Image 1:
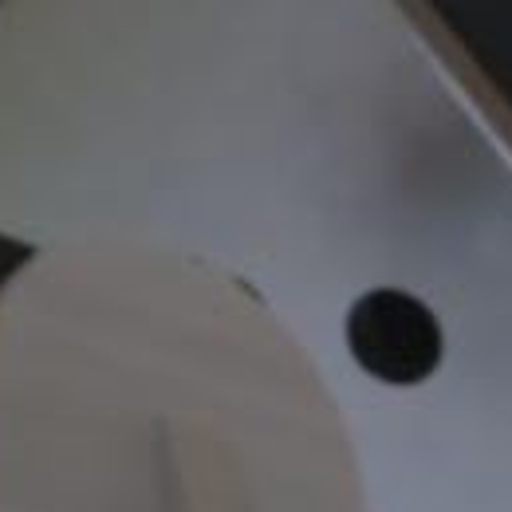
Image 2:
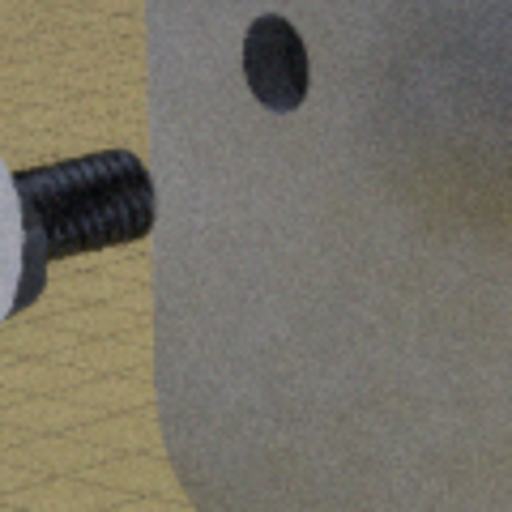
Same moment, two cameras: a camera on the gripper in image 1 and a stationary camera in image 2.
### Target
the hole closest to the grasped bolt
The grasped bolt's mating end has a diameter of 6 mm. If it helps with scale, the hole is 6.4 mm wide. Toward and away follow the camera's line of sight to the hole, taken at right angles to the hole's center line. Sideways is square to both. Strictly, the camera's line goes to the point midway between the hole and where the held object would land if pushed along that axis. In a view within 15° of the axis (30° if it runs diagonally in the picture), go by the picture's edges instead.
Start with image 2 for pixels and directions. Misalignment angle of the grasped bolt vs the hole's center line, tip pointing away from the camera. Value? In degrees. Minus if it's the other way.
-5

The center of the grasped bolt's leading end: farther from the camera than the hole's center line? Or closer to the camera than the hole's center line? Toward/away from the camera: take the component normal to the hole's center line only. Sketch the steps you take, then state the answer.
Image 2: tip at [130, 193], hole at [275, 64]
Image 1: tip at [228, 324], hole at [393, 337]
Let g be the gap along the axis, d the offset away from image 2's camera, and s the offset downward in image 2
s ≈ 6.2 mm
In image 2 it looks 10.1 mm out along the axis: 0.77 g + 0.64 d - 0.01 s = 10.1
In image 1 it looks 6.2 mm out along the axis: 0.57 g - 0.81 d + 0.16 s = 6.2
Solving: g = 11.7 mm, d = 1.8 mm
So: farther

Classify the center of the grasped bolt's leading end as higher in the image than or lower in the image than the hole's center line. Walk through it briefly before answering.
Tip at [130, 193], hole at [275, 64]
Gap along the axis ≈ 11.8 mm
Pushed straight in, it lands at [277, 165]
Its miss has a component of 99.3 px down in the image
Scale that way ≈ 16.12 px/mm
Offset = 99.3 / 16.12 = 6.2 mm
So: lower
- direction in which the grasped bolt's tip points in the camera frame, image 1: [0.61, -0.34, 0.72]
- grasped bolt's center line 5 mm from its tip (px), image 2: [63, 209]
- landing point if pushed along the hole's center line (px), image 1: [329, 252]

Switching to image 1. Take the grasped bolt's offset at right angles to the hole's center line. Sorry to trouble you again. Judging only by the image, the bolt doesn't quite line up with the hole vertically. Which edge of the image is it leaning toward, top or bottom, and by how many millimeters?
Top, 6.4 mm

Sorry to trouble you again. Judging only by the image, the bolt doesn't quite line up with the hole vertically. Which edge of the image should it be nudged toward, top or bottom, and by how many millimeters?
Bottom, 6.4 mm
